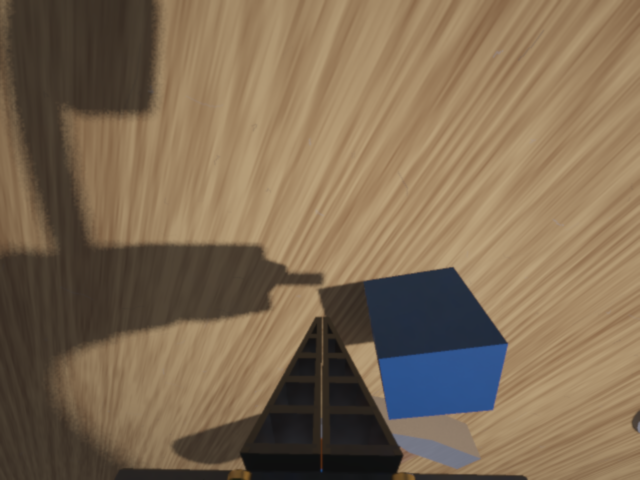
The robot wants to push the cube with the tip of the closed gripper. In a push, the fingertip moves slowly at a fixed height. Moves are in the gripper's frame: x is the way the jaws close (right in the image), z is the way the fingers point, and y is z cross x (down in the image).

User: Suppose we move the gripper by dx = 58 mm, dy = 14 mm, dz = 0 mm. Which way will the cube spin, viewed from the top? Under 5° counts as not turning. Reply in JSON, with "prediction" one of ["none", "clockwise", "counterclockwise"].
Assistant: {"prediction": "clockwise"}
